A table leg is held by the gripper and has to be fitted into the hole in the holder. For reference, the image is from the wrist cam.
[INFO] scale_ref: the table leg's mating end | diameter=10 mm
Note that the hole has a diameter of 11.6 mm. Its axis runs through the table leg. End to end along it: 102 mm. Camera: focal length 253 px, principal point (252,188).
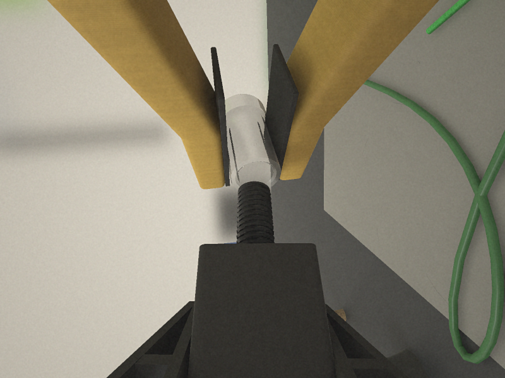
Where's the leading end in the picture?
(254,191)

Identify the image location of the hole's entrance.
(256,176)

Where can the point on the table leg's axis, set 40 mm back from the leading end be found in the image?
(258,348)

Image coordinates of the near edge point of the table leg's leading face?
(251,180)

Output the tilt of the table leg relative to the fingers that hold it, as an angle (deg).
41°

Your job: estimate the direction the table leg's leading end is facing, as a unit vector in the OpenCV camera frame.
[-0.02, -0.77, 0.63]

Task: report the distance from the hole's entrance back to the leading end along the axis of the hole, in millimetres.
5 mm

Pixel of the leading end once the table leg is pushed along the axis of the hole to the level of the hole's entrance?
(251,177)

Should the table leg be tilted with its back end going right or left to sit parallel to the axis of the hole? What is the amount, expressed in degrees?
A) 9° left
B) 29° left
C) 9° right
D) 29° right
C

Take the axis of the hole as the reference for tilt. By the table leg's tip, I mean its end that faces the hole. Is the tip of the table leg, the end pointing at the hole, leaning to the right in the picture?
Yes

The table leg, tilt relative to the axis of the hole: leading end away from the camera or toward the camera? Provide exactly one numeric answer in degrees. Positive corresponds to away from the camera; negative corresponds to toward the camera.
1

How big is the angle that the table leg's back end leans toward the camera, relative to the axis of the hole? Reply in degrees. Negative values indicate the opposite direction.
1
